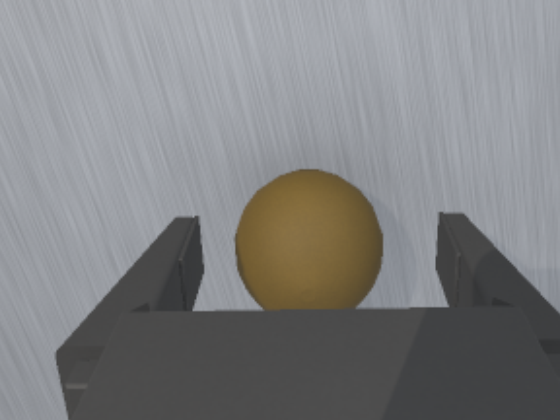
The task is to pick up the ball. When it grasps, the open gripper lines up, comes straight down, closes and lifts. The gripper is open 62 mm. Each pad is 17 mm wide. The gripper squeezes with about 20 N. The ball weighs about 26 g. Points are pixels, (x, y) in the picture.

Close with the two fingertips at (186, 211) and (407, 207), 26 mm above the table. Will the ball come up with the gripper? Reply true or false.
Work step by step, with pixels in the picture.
Way in: clear.
The fingers overlap it by 17 mm from their tips.
Width at the pads: 40 mm
Once gripped, the pads press on it about 20° from head-on.
Weight: about 26 g
Center of mass: (309, 244), 13 mm horizontally from the middle of where it's gripped
The pads can hold that.
Answer: true
